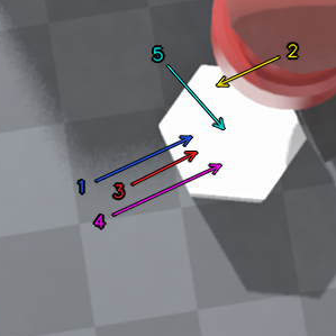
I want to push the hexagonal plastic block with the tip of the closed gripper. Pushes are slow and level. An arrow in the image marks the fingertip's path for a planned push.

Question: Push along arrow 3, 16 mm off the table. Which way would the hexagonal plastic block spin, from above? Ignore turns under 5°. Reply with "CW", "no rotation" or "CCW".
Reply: no rotation
